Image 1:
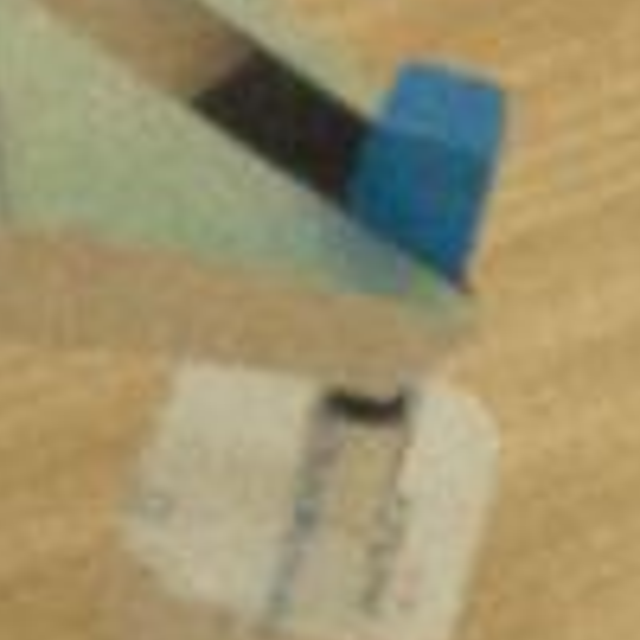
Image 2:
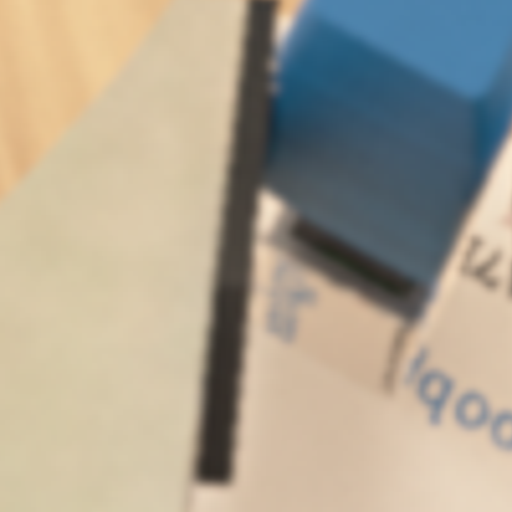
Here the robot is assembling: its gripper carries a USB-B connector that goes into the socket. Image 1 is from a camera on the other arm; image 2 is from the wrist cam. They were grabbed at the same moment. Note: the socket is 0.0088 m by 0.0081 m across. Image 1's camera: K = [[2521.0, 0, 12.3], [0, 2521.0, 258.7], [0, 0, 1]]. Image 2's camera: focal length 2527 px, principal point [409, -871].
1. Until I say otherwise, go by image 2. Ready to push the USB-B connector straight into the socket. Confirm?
Yes. It's lined up and straight, so guide it straight in.
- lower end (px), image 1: [372, 387]
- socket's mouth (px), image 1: [371, 389]
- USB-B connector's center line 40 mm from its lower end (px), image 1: [444, 108]
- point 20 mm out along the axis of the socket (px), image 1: [404, 256]
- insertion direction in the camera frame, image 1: [-0.07, 0.69, 0.72]
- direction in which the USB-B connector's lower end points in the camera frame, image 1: [-0.07, 0.69, 0.72]
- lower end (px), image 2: [373, 209]
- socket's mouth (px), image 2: [375, 211]
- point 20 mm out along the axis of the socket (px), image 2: [400, 107]
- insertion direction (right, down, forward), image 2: [-0.09, 0.64, 0.76]
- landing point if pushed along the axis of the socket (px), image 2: [373, 210]
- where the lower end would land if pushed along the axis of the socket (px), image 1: [371, 388]
